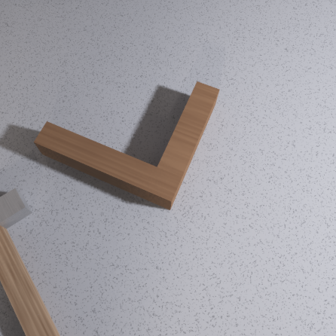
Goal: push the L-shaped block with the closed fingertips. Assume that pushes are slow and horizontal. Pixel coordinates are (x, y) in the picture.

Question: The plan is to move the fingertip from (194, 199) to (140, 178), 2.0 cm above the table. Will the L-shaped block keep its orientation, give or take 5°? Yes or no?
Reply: No
